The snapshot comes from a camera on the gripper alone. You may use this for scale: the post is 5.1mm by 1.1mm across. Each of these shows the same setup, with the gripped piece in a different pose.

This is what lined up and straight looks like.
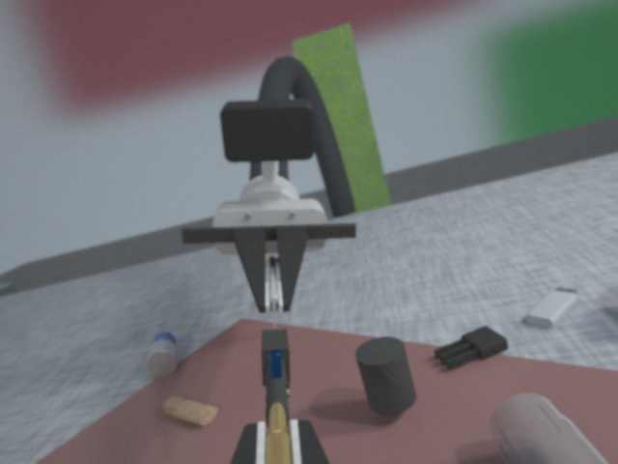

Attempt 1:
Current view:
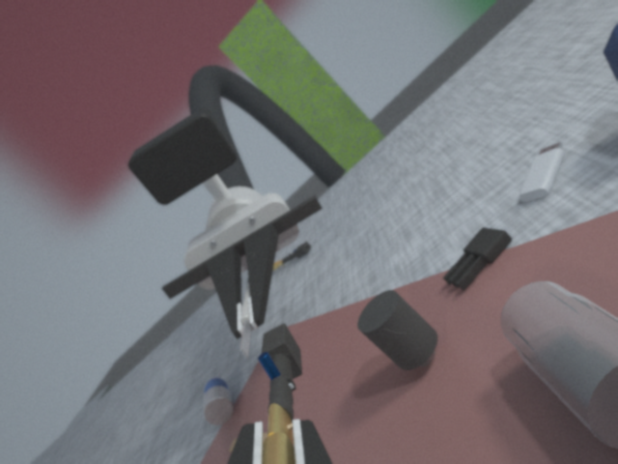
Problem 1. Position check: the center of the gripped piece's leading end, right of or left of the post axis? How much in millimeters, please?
15.7 mm right

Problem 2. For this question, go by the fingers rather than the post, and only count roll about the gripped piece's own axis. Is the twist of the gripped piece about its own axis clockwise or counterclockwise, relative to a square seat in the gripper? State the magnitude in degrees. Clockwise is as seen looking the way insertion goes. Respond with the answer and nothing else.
27° counterclockwise
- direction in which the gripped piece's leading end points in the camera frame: [-0.05, -0.19, 0.98]
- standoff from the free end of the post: 6.3 mm

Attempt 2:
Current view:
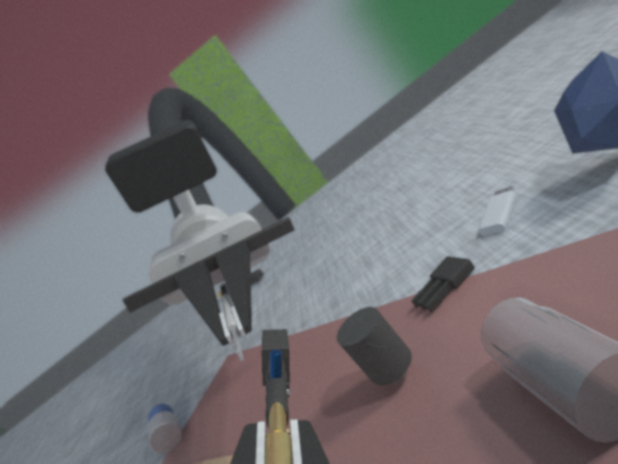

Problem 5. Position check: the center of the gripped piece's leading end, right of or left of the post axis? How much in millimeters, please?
15.0 mm right

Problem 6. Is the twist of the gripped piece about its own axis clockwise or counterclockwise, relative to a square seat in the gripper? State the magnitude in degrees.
0°
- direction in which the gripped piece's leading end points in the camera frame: [-0.09, -0.17, 0.98]
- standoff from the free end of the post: 7.0 mm

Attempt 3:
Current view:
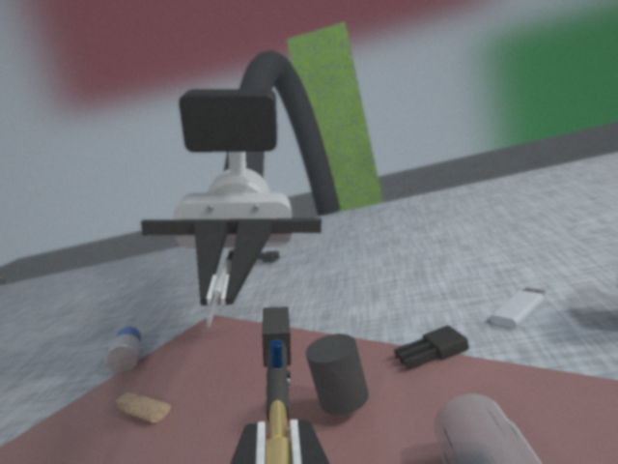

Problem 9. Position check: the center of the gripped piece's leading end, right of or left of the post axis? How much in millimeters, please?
27.8 mm right

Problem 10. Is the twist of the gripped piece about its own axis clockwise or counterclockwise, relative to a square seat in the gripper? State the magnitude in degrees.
0°
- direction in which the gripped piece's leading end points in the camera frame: [-0.08, -0.34, 0.94]
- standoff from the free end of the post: 12.0 mm

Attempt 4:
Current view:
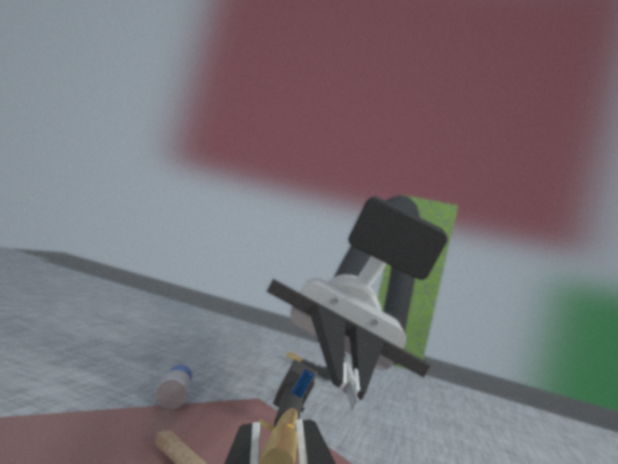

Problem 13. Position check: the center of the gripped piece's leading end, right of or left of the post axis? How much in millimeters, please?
23.8 mm left

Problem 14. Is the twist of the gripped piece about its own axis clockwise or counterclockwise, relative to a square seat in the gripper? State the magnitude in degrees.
31° clockwise
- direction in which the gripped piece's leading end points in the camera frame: [0.04, 0.08, 1.00]
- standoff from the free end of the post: 1.5 mm

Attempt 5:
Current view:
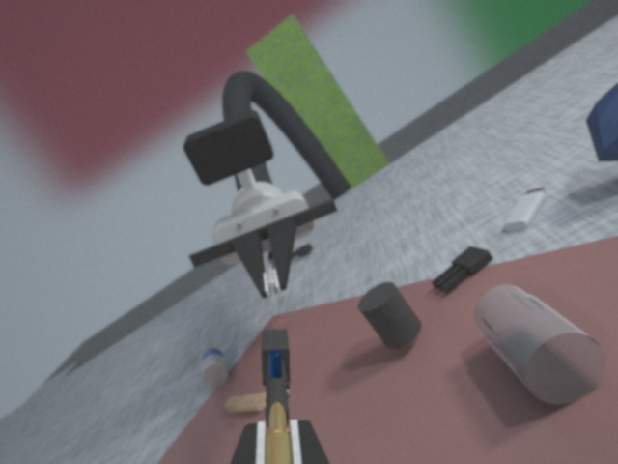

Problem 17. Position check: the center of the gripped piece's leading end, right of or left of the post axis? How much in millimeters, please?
0.4 mm right

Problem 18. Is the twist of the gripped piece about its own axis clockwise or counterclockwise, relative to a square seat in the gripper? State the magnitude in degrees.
0°
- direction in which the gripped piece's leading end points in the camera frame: [-0.09, -0.17, 0.98]
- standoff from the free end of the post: 57.5 mm

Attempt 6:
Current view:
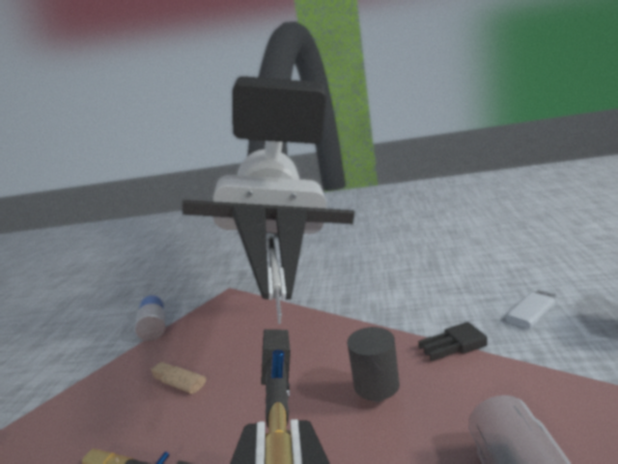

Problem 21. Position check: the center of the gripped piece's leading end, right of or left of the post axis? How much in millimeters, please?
3.2 mm left

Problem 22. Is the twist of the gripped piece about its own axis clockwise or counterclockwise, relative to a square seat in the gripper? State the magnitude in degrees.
5° clockwise
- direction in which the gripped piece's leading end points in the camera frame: [-0.09, -0.17, 0.98]
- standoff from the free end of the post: 25.1 mm

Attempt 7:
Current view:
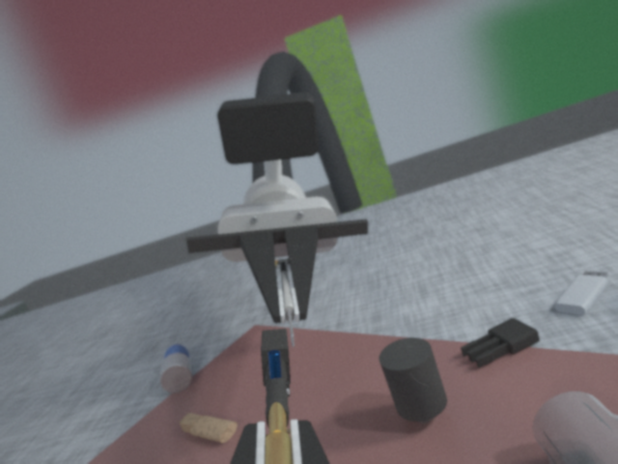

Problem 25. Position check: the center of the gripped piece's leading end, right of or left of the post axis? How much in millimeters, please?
7.3 mm left

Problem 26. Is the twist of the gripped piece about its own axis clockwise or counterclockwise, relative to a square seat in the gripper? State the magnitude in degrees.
2° counterclockwise
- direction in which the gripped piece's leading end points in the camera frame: [-0.09, -0.17, 0.98]
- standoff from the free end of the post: 1.0 mm
